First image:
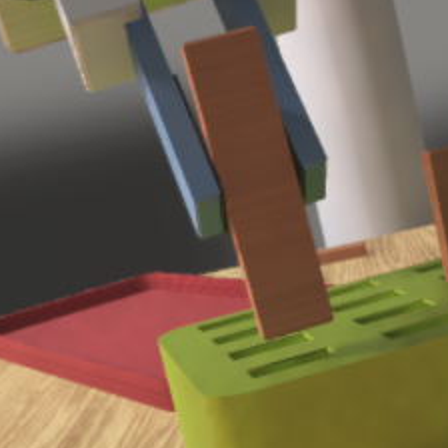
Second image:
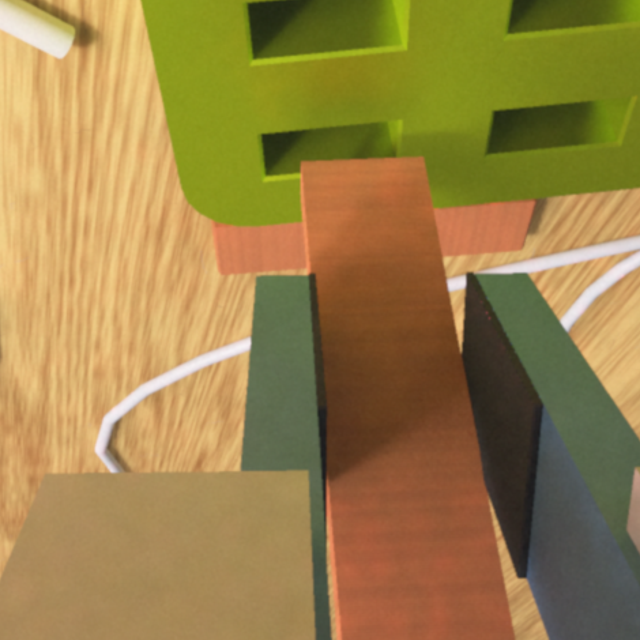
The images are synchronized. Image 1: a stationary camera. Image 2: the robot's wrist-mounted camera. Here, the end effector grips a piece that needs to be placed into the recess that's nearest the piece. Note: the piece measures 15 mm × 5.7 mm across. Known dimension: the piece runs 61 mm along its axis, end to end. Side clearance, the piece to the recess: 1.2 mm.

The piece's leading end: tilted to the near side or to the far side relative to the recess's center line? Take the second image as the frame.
far side
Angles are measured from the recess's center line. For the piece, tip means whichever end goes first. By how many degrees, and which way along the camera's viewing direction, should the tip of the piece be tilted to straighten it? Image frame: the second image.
3° toward the camera
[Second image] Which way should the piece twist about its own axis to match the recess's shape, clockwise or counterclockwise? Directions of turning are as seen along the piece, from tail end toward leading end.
counterclockwise
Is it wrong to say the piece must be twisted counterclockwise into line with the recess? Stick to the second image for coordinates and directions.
No
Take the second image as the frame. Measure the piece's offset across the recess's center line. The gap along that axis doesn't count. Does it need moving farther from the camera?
Yes.
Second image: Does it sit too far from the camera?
No.
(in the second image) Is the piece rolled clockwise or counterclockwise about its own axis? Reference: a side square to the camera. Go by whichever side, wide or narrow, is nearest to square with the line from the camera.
clockwise
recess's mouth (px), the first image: (291, 362)
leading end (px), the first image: (297, 330)
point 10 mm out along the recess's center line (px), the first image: (280, 315)
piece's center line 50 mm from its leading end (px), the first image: (232, 89)
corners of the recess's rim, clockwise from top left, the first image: (246, 370), (326, 347), (337, 354), (255, 377)
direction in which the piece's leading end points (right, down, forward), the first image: [0.26, 0.95, 0.17]
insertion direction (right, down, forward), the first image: [0.21, 0.95, 0.21]
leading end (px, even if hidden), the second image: (360, 171)
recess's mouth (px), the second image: (330, 151)
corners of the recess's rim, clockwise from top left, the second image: (261, 136), (398, 122), (396, 166), (265, 179)
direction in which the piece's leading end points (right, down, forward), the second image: [-0.05, -0.80, 0.60]
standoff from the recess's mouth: 5.7 mm
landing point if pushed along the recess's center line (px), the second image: (354, 138)
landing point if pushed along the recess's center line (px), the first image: (303, 356)
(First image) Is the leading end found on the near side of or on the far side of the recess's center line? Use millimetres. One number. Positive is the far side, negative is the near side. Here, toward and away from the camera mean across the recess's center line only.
2.6
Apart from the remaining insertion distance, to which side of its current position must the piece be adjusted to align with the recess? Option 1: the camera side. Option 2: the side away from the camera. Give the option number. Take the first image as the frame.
1
